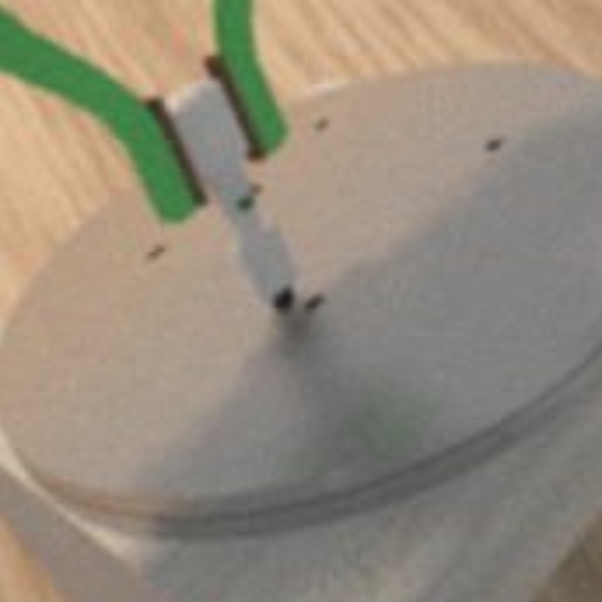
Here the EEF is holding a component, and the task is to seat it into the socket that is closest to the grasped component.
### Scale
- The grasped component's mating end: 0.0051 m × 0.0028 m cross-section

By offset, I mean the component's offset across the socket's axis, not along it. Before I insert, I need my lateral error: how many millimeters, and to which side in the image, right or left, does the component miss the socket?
5.7 mm, left

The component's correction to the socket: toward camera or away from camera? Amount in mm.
Toward camera, 2.2 mm.

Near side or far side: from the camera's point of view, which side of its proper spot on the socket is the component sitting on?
Far side

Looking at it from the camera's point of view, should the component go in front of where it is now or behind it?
front
